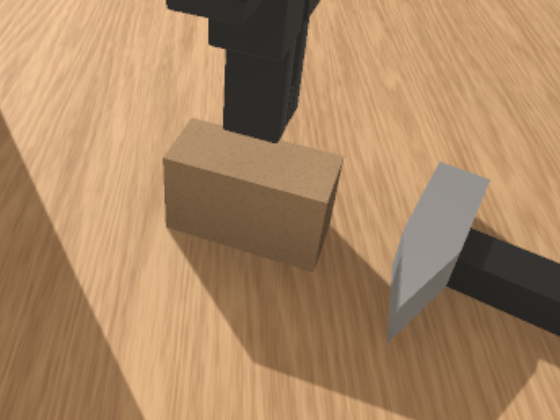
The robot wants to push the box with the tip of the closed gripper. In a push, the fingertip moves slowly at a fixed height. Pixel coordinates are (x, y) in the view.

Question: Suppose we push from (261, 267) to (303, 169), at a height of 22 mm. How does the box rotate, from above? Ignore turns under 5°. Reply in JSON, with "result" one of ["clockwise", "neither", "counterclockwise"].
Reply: {"result": "counterclockwise"}
